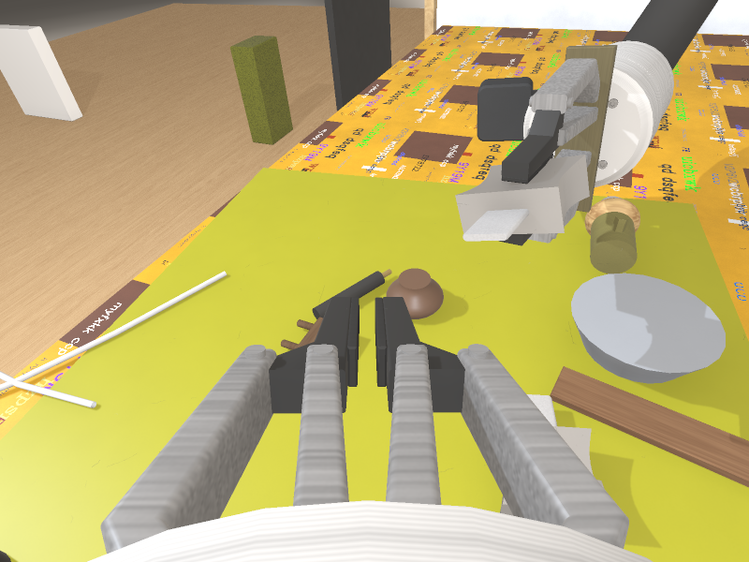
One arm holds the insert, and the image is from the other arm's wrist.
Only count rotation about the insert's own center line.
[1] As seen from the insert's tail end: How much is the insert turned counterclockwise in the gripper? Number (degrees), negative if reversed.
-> -13

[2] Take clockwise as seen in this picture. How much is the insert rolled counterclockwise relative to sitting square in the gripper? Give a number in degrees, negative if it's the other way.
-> 13

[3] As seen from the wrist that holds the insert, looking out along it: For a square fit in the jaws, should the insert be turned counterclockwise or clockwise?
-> counterclockwise

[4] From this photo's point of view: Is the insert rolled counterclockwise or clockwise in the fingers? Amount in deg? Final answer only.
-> counterclockwise, 13 degrees
